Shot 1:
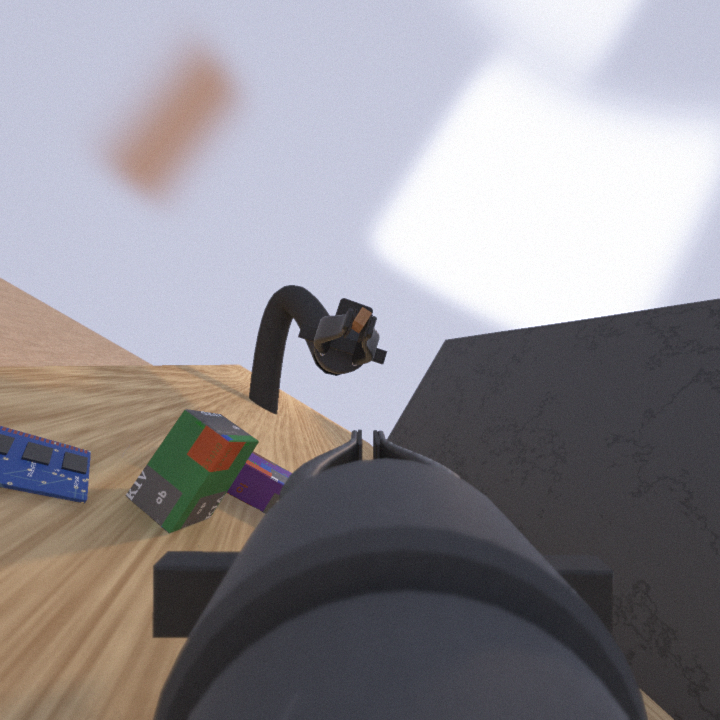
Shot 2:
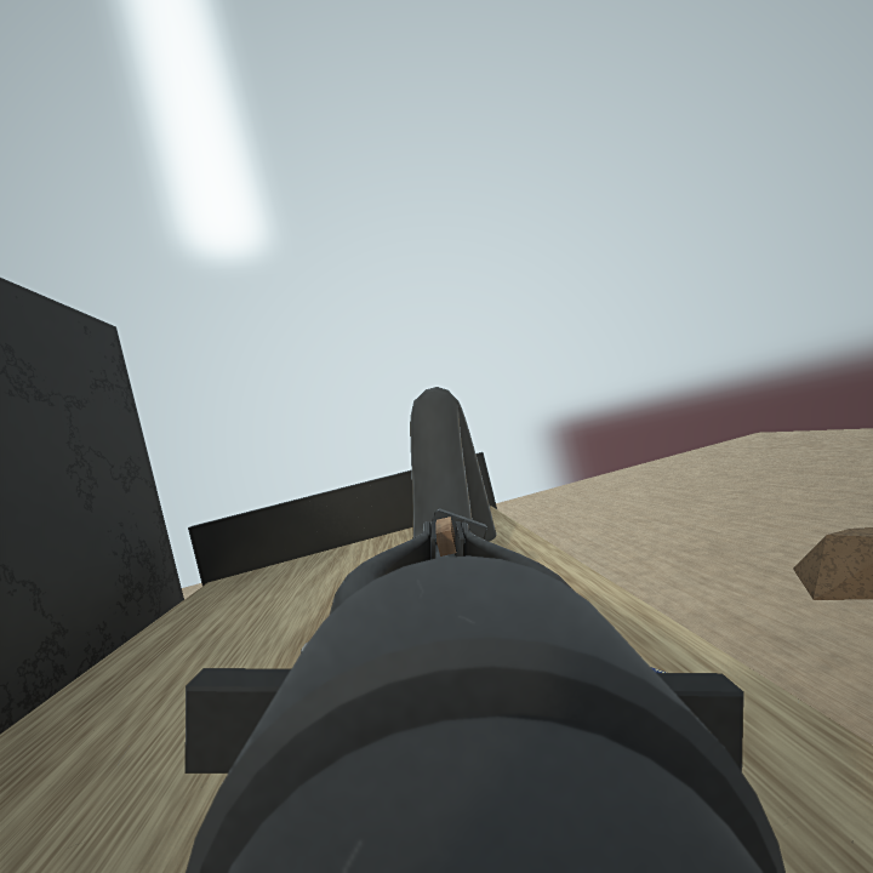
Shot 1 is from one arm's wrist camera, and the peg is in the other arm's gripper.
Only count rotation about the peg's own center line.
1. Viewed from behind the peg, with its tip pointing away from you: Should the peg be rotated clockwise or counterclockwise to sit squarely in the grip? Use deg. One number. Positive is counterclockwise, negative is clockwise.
-15
